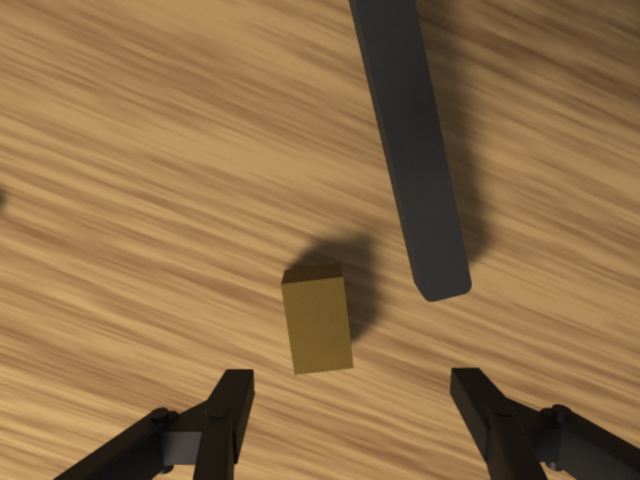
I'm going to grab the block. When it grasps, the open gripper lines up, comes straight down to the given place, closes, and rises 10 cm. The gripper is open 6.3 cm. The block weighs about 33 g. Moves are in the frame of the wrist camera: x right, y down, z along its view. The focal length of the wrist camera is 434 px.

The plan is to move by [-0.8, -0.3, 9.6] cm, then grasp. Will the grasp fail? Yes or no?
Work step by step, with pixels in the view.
Open fingertips: [266, 319] and [382, 318]
Their height above the table: 0.6 cm
Way in: clear.
The fingers overlap it by 1.8 cm from their tips.
Width at the pads: 3.1 cm
Once gripped, the pads press on it about 5° from head-on.
Weight: about 33 g
Center of mass: [318, 317], 0.3 cm horizontally from the middle of where it's gripped
The pads can hold that.
Answer: No

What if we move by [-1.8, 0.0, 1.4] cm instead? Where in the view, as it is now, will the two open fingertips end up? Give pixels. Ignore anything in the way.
[210, 369] and [388, 368]

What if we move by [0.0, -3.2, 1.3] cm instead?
[259, 279] and [439, 278]

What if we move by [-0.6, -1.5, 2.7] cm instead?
[250, 320] and [414, 319]

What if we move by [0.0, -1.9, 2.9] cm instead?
[265, 309] and [427, 308]

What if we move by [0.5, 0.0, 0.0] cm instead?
[270, 382] and [466, 381]

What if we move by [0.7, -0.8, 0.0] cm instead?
[276, 358] and [472, 357]

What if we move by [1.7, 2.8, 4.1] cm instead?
[310, 416] and [462, 415]
